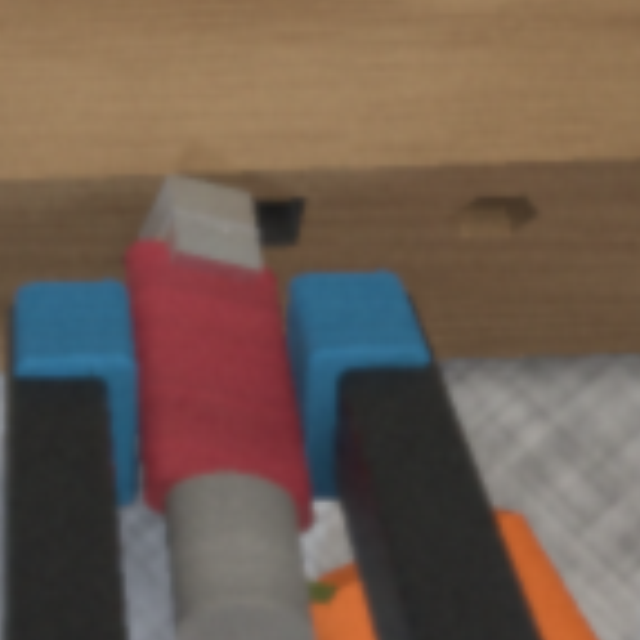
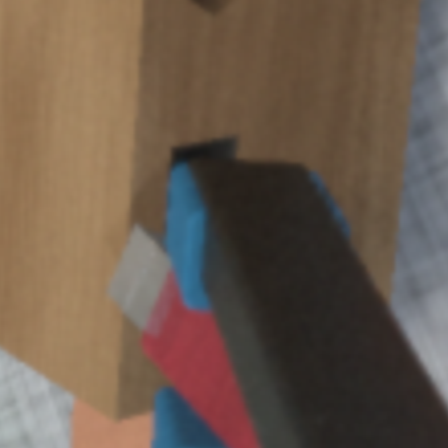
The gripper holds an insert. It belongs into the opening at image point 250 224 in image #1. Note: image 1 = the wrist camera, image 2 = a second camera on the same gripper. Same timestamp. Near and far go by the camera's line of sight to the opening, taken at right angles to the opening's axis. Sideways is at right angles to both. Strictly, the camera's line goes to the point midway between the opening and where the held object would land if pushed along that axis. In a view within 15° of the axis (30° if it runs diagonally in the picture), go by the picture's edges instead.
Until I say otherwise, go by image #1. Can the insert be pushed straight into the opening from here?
Not yet. Swing the insert's back end 2° left and 19° farther from the camera, pivoting on its leading end. Turn it 21° counterclockwise, as seen from its back end. Shift the insert 6 mm right and 12 mm farther from the camera. Then guide it straight in.
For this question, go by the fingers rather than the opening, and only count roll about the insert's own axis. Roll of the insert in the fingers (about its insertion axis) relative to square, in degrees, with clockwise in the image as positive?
21°
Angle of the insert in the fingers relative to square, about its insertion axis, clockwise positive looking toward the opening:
+21°
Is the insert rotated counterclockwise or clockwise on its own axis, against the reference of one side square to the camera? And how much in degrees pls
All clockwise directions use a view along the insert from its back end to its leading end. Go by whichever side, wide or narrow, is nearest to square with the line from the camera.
clockwise, 27°
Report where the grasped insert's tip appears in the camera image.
(193, 212)
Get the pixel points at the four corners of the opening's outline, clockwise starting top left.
(206, 203), (301, 200), (292, 244), (201, 247)
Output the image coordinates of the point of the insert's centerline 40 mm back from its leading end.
(233, 540)
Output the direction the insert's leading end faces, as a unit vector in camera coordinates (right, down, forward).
[-0.01, -0.66, 0.75]
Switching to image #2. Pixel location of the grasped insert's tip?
(151, 267)
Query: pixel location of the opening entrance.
(201, 183)
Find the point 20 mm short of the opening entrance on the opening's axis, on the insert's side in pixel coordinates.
(330, 240)
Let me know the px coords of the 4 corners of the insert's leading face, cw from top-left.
(135, 225), (195, 245), (167, 309), (107, 289)
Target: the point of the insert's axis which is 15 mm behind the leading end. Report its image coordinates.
(207, 322)
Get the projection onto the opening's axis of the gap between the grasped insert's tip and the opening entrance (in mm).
5 mm
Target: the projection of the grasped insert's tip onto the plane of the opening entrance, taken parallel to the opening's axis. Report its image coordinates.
(125, 254)
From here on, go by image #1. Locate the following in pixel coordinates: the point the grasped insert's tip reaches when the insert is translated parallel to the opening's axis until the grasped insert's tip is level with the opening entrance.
(190, 172)
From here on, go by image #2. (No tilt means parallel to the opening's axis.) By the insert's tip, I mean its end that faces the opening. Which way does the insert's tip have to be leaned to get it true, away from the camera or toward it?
Toward
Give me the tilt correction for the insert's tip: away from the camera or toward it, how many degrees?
Toward the camera, 17°
